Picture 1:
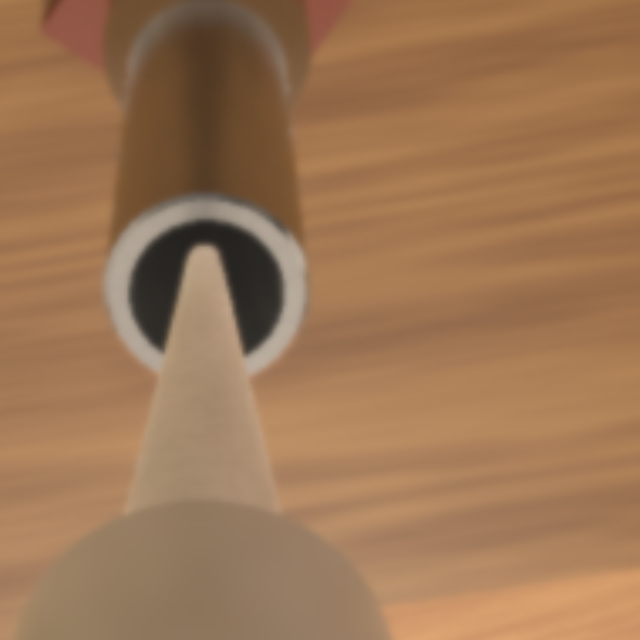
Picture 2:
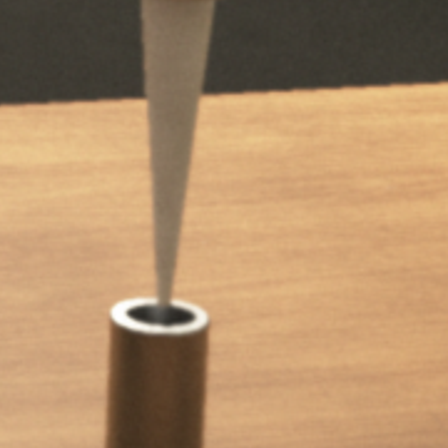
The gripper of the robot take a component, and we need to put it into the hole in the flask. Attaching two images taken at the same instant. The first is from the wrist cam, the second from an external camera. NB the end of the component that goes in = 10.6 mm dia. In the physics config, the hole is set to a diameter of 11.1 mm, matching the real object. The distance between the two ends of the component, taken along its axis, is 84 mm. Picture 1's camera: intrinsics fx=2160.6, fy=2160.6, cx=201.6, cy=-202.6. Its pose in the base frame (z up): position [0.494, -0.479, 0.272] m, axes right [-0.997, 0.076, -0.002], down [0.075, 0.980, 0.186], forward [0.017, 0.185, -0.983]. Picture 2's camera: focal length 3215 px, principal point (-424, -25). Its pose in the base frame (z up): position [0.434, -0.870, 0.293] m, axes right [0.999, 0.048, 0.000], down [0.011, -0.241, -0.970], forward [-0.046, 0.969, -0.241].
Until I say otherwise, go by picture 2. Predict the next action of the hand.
Move the component 3.8 mm farther from the camera. Then slide it straight in.
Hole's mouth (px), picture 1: (206, 293)
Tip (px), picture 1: (204, 259)
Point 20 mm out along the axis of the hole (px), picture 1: (206, 427)
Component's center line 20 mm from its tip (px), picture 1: (203, 393)
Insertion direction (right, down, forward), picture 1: [0.00, -0.19, 0.98]
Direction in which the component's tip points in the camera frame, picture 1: [0.00, -0.19, 0.98]
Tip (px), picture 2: (163, 303)
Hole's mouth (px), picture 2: (160, 315)
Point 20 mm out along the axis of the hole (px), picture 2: (166, 186)
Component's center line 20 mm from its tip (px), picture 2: (169, 173)
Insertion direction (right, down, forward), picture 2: [0.00, 0.97, 0.24]
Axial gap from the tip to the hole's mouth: 3.2 mm
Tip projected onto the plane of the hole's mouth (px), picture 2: (162, 324)
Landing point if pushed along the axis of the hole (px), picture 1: (204, 241)
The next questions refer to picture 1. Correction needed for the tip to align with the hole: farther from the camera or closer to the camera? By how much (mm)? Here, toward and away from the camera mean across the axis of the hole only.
3.8 mm farther
